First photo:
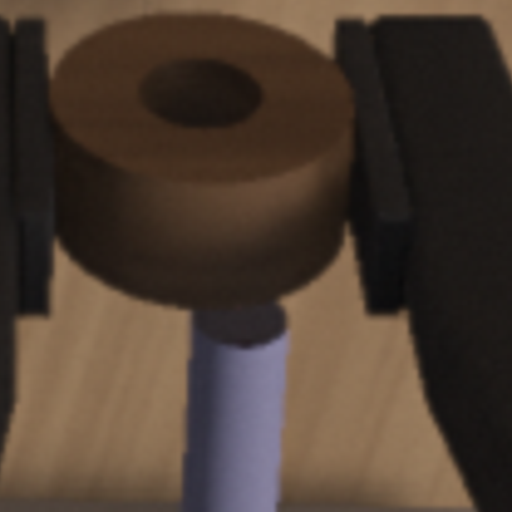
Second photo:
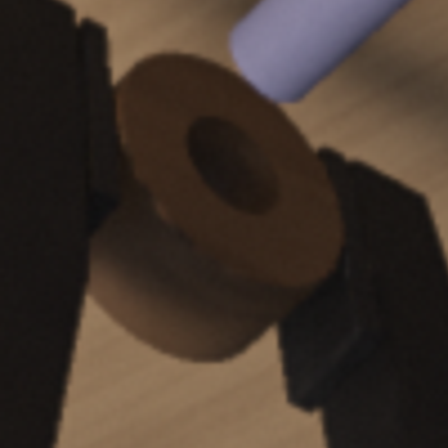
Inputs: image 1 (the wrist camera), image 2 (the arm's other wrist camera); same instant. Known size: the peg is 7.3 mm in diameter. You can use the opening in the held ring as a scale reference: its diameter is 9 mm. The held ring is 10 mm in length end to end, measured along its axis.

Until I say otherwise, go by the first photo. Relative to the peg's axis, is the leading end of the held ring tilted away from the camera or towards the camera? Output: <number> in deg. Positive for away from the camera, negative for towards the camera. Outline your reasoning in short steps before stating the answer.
If it were straight, the held ring would be seen about 55° from end-on
It's seen about 54° from end-on
Its back end leans 55 - 54 = 1° towards the camera, so its leading end points away from the camera
Answer: 1
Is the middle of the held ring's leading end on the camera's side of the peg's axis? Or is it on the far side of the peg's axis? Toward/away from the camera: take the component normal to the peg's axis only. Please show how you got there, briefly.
The first photo: leading end at x=196, y=216, peg at x=239, y=316
The second photo: leading end at x=233, y=164, peg at x=268, y=62
Let g be the gap along the axis, d the offset away from the first photo's camera, and s the offset to the right in the first photo
s ≈ -3.6 mm
In the first photo it looks 6.6 mm out along the axis: 0.8 g + 0.6 d + 0.01 s = 6.6
In the second photo it looks 7.4 mm out along the axis: 0.84 g - 0.42 d + 0.34 s = 7.4
Solving: g = 9.5 mm, d = -1.6 mm
Answer: Camera's side
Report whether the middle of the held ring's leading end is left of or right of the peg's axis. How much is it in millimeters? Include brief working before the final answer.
Leading end at x=196, y=216, peg at x=239, y=316
Gap along the axis ≈ 9.5 mm
Pushed straight on, it lands at x=190, y=326
Its miss has a component of 48.3 px left
Scale that way ≈ 13.52 px/mm
Offset = 48.3 / 13.52 = 3.6 mm
Answer: Left, 3.6 mm
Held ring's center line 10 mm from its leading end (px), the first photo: x=200, y=97
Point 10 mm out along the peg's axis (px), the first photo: x=246, y=201
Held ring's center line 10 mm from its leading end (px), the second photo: x=159, y=236
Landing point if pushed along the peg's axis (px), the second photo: x=308, y=96
